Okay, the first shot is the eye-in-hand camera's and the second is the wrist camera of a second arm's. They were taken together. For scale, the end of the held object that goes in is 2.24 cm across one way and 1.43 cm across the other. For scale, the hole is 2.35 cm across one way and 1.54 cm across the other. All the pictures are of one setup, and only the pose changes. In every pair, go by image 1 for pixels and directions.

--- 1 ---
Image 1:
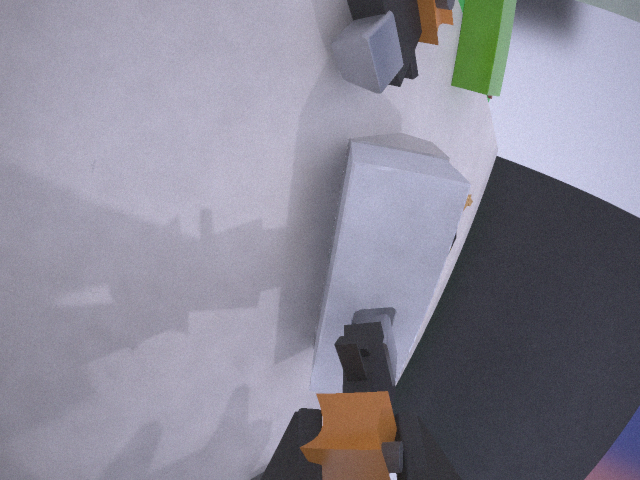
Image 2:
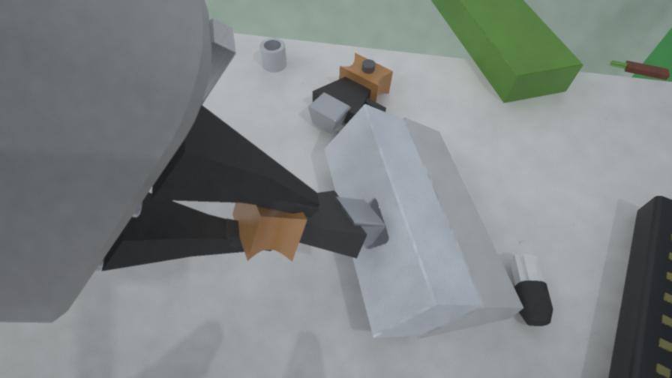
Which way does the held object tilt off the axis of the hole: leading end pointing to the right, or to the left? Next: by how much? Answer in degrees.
8° right

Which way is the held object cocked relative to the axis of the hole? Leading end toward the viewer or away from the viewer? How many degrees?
2° away

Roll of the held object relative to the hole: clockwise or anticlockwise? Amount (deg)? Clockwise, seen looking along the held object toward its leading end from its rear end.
24° anticlockwise

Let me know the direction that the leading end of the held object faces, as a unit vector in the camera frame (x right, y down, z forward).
[0.22, -0.44, 0.87]

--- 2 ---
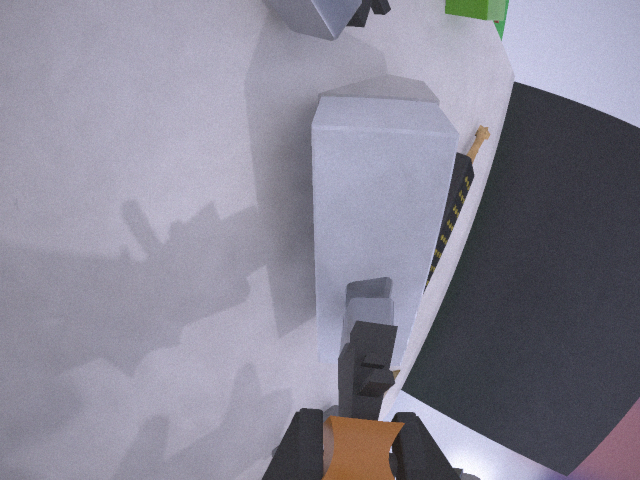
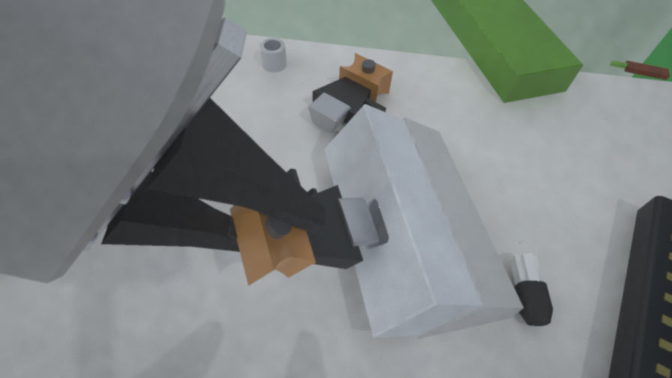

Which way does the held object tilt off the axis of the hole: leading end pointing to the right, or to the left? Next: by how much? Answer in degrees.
4° right

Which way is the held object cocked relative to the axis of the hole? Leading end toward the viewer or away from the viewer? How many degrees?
12° toward

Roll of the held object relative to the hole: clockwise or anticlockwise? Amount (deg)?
8° clockwise

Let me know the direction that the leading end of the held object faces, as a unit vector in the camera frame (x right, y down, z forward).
[0.13, -0.77, 0.62]

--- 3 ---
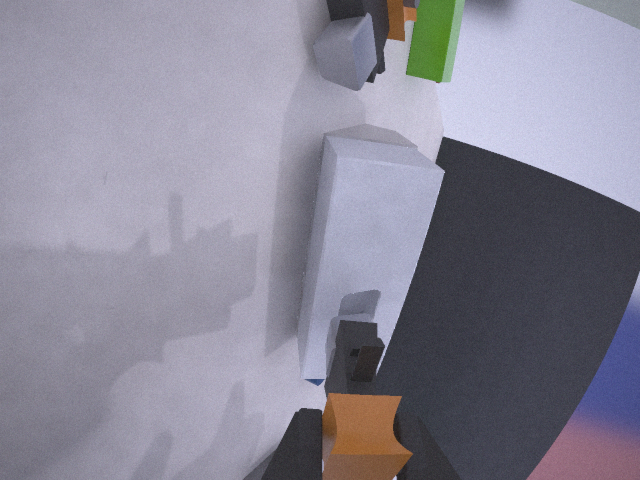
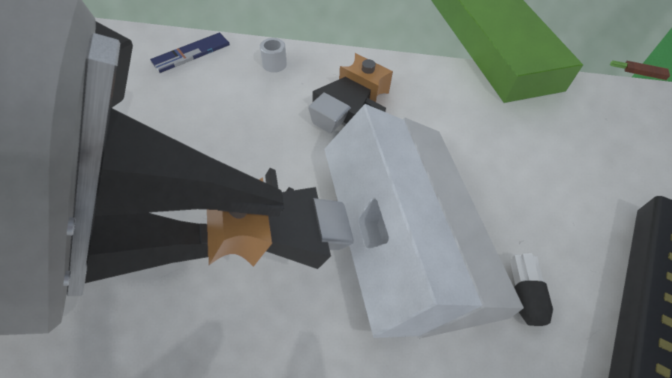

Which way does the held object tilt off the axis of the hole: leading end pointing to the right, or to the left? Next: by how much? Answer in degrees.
6° right

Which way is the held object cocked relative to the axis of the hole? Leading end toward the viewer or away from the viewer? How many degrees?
3° away

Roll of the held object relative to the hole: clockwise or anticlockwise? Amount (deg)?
0°

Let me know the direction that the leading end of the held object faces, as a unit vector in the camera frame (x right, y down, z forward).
[0.00, -0.48, 0.88]
